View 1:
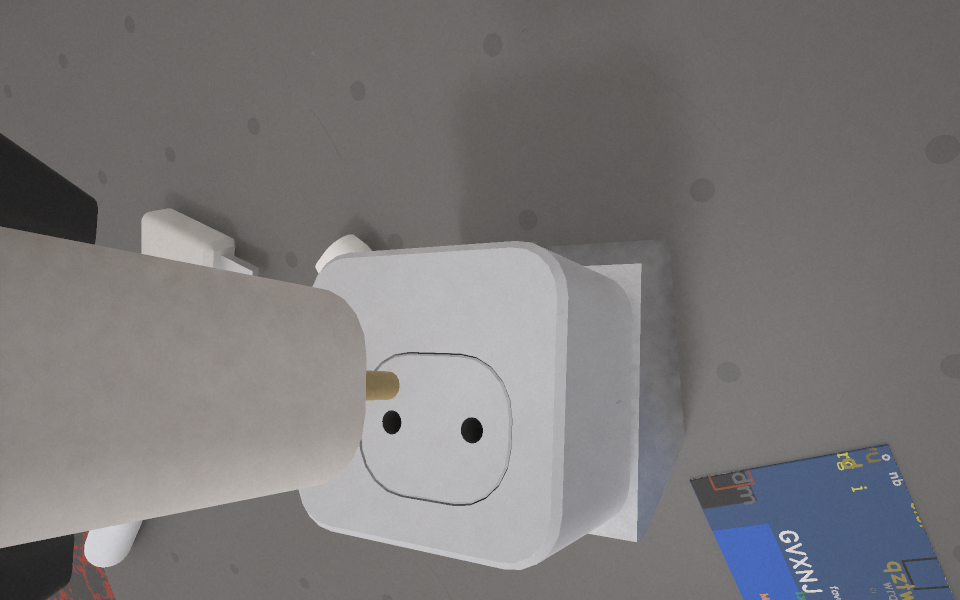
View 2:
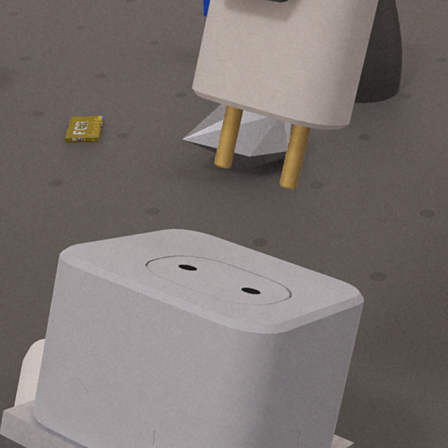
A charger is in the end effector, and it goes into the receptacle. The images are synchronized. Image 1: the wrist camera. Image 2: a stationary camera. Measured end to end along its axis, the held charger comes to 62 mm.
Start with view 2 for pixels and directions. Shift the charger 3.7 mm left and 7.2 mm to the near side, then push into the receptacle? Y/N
No. Roll the charger 3 degrees clockwise, as seen from its tail end. Then make that move, and slide it straight in.
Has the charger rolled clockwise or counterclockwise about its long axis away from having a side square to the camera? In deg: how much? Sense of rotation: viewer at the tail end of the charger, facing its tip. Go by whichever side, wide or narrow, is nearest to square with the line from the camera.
Clockwise, 26 degrees
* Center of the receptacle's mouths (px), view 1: (430, 426)
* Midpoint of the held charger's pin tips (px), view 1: (342, 385)
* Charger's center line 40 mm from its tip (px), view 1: (95, 385)
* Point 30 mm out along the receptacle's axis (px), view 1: (322, 437)
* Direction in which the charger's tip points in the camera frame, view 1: [0.48, 0.11, 0.87]
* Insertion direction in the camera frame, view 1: [0.49, 0.11, 0.86]
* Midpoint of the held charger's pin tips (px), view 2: (254, 176)
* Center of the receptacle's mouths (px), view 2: (218, 279)
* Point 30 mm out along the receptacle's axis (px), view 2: (242, 161)
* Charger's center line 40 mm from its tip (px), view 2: (289, 18)
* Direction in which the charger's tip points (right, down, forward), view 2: [-0.22, 0.96, 0.18]
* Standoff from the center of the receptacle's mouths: 25.6 mm
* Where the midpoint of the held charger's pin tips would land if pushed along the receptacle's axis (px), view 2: (234, 274)
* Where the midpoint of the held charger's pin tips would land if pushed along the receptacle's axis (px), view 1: (430, 385)
